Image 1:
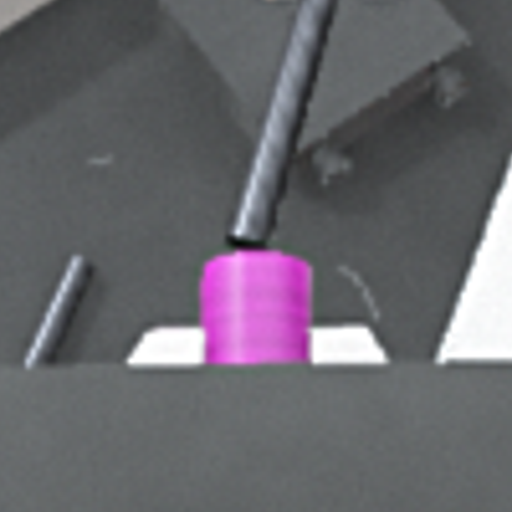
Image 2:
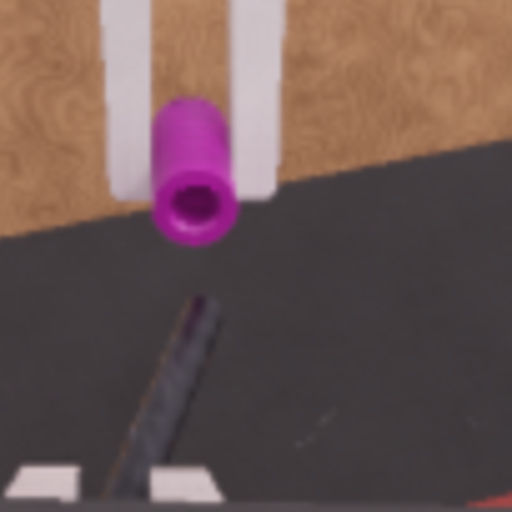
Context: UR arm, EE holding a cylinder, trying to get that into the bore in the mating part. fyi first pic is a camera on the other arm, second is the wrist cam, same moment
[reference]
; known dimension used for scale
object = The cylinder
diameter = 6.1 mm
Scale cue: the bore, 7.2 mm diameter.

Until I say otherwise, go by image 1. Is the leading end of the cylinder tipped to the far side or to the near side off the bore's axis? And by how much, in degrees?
near side, 1°
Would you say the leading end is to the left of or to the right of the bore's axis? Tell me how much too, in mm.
left, 1.2 mm
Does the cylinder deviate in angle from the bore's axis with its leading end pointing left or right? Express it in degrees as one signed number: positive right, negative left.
-16
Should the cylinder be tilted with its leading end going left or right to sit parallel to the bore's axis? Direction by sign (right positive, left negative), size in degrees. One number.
16
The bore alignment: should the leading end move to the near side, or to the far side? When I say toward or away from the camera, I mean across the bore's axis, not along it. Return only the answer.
near side
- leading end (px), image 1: (246, 245)
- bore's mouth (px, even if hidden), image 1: (256, 270)
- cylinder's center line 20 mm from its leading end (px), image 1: (284, 114)
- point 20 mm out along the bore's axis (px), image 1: (254, 121)
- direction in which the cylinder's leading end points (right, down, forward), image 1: [-0.26, 0.85, -0.46]
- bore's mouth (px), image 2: (195, 208)
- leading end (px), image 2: (204, 313)
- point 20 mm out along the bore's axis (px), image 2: (200, 281)
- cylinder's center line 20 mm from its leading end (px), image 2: (170, 395)
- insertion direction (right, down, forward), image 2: [0.00, -0.48, 0.88]
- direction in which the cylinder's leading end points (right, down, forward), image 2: [0.27, -0.47, 0.84]
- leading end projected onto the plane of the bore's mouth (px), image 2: (202, 283)
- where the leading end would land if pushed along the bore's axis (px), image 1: (246, 304)
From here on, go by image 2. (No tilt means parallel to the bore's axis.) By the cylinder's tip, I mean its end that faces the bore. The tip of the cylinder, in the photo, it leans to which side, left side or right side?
right
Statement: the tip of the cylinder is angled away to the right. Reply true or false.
true
